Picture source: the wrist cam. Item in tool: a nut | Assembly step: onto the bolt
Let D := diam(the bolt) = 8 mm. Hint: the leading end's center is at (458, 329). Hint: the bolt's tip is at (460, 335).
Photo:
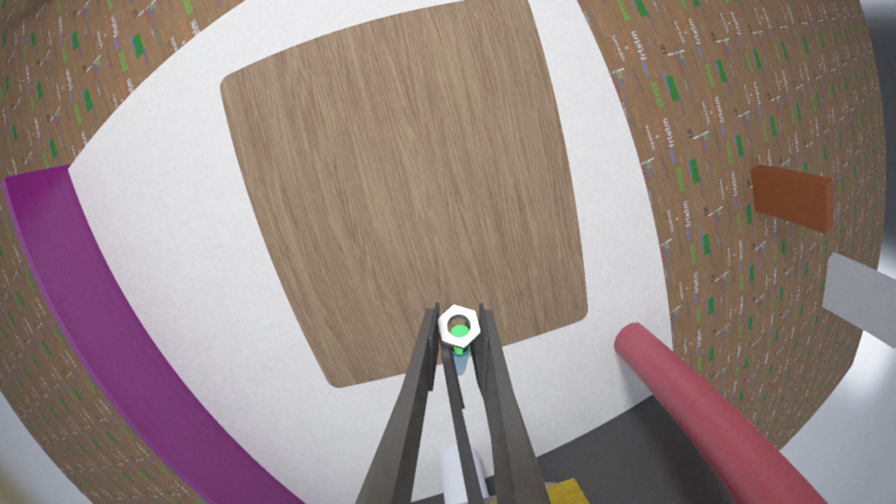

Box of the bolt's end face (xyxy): [449, 324, 470, 345]
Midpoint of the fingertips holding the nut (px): (458, 325)
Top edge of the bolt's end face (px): (460, 324)
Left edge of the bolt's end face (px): (449, 335)
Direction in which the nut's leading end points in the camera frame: [0.03, 0.41, 0.91]
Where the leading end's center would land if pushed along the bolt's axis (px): (458, 329)

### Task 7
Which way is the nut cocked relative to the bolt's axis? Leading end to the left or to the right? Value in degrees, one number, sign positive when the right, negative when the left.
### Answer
0.0

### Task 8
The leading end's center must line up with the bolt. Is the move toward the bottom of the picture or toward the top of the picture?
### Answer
Down
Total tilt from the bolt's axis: 0.0°
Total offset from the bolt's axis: 2.0 mm
